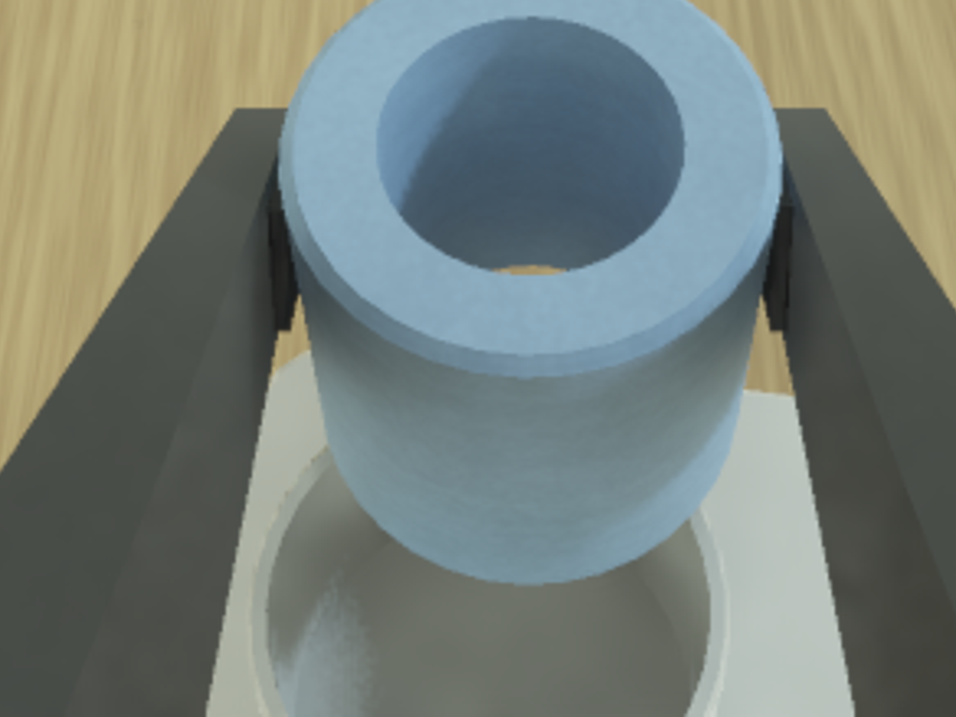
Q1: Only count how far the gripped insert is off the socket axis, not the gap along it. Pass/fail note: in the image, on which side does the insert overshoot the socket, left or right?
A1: Right

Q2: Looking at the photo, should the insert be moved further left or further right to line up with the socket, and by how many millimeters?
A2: Further left, 3.4 mm

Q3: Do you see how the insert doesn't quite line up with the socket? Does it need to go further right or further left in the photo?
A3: It needs to go further left.

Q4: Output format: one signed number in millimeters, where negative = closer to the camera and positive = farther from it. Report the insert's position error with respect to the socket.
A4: 15.3

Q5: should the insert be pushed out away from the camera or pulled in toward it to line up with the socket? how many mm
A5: pulled in toward the camera, 15.3 mm

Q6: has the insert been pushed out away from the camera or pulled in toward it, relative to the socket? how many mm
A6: pushed out away from the camera, 15.3 mm
